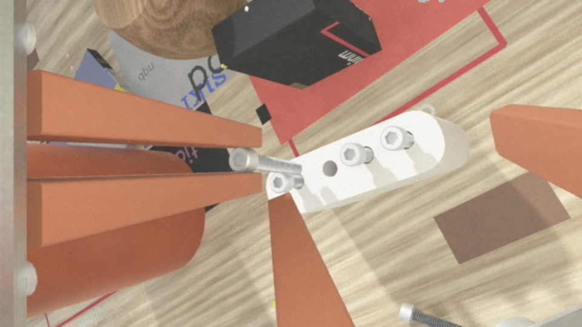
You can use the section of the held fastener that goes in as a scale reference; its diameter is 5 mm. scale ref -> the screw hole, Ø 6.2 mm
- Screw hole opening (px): (329, 168)
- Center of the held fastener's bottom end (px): (296, 169)
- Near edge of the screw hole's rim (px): (337, 168)
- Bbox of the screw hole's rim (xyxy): [322, 160, 337, 177]
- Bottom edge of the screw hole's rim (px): (330, 177)
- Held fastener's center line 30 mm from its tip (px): (245, 160)
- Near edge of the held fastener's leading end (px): (302, 168)
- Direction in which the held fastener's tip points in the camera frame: [0.52, 0.10, 0.85]
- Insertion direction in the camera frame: [0.53, 0.00, 0.85]
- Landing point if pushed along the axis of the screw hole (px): (309, 168)
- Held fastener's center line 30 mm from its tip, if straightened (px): (244, 170)
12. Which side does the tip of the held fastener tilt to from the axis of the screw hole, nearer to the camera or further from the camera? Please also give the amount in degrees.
0°
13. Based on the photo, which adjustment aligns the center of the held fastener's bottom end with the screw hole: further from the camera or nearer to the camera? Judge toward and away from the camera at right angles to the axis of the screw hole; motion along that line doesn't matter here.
Nearer
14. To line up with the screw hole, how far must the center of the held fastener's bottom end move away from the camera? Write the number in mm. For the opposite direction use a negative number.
-9
